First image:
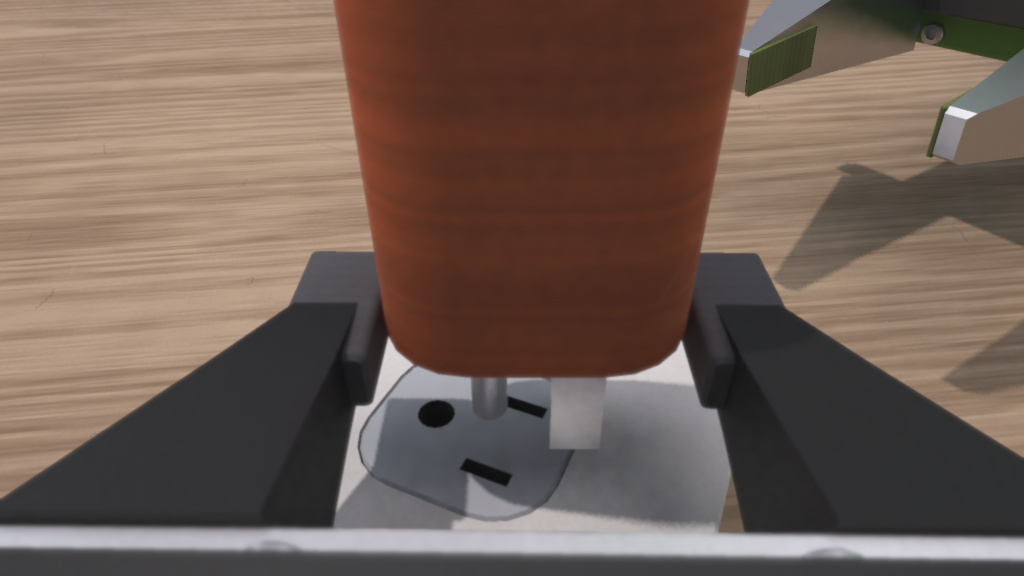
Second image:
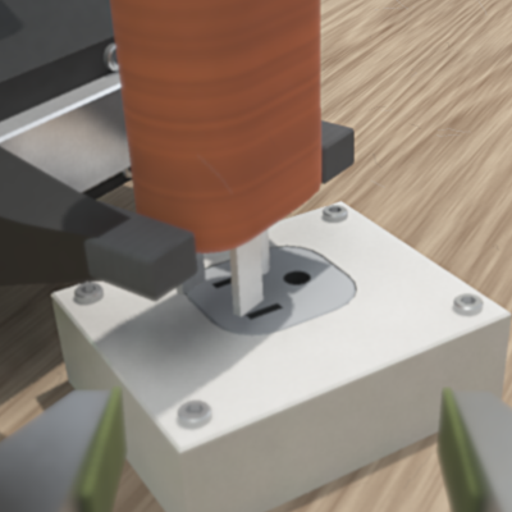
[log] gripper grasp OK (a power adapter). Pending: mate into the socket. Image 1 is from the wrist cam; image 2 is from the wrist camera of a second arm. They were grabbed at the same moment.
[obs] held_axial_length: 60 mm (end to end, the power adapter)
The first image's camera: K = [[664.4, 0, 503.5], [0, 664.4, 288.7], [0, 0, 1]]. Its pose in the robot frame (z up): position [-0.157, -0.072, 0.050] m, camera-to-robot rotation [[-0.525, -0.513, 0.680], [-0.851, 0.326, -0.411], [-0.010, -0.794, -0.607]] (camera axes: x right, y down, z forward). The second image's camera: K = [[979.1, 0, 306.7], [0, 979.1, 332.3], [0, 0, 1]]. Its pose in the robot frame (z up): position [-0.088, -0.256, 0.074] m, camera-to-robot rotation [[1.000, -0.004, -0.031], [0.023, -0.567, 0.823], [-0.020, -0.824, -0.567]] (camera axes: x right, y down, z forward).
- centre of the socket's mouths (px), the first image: [472, 426]
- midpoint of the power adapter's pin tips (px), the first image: [533, 409]
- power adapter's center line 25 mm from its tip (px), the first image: [535, 258]
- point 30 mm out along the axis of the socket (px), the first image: [462, 251]
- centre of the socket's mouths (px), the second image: [270, 287]
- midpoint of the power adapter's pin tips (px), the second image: [237, 285]
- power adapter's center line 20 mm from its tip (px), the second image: [230, 183]
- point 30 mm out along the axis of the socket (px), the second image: [263, 136]
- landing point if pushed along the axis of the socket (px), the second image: [238, 306]
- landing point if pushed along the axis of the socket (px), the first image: [532, 431]
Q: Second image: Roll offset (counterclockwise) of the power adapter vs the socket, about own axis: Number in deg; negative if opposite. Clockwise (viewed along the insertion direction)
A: +23
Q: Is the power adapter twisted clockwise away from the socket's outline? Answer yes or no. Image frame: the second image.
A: No
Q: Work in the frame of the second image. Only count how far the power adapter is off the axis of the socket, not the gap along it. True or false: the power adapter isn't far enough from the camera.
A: True
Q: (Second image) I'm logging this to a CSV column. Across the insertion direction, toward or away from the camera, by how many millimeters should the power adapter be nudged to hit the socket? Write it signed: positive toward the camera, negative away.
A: -6
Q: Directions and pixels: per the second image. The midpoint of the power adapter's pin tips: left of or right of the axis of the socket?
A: left
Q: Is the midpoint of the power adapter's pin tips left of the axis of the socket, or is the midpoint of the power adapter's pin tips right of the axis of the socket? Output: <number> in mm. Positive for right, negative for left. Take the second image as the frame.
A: -6
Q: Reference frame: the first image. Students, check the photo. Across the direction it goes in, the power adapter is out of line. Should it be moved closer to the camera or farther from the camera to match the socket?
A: Farther
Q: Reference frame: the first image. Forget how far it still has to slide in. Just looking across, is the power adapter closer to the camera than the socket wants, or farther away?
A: closer
